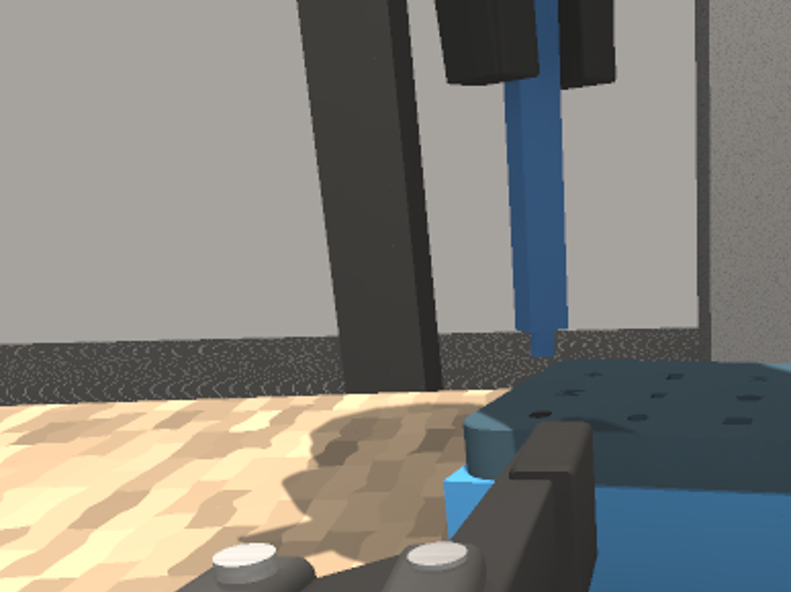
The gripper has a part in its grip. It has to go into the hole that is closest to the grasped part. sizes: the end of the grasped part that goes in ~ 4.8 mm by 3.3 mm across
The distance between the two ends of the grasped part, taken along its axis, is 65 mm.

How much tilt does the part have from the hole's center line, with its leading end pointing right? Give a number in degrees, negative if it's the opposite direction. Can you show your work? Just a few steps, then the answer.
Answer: Leading end at (543, 355)
30 mm back along its center line: (536, 190)
If it were straight, that would be at (533, 190)
The difference has a component of 3.0 px right
At about 5.67 px/mm, that's 3.0 / 5.67 = 0.5 mm
Its rear end leans asin(0.5 / 30) = 1° that way, so its leading end points left
=> -1
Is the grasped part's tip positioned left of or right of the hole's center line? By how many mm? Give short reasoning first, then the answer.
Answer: Leading end at (543, 355), hole at (540, 414)
Gap along the axis ≈ 10.6 mm
Pushed straight in, it lands at (546, 410)
Its miss has a component of 6.1 px right
Scale that way ≈ 5.33 px/mm
Offset = 6.1 / 5.33 = 1.1 mm
=> right, 1.1 mm
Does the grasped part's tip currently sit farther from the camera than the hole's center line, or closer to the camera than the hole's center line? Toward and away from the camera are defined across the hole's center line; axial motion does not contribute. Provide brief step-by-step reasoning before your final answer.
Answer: Leading end at (543, 355), hole at (540, 414)
Gap along the axis ≈ 10.6 mm
Pushed straight in, it lands at (546, 410)
Its miss has a component of 3.8 px farther from the camera
Scale that way ≈ 1.23 px/mm
Offset = 3.8 / 1.23 = 3.1 mm
=> farther
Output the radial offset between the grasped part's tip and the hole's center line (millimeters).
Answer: 3.3 mm
